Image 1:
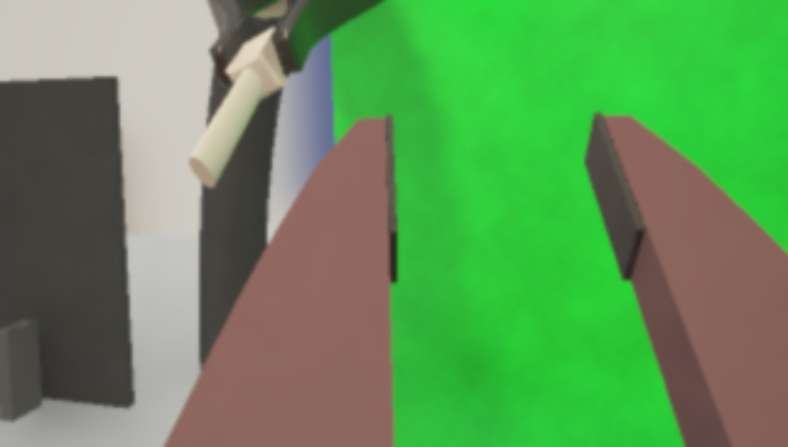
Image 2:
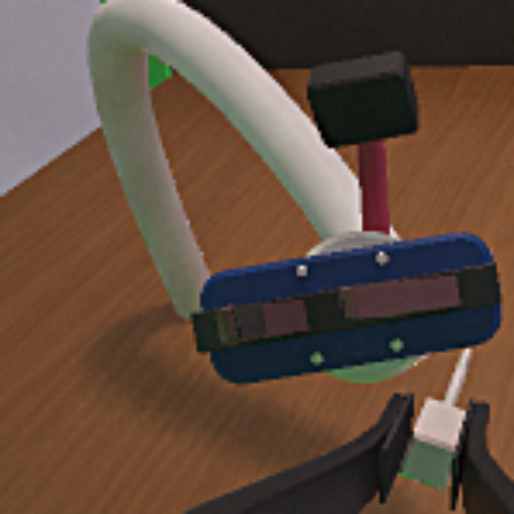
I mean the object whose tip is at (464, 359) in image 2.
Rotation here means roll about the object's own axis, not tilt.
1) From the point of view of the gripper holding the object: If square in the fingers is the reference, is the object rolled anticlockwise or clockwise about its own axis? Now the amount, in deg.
Clockwise, 16°
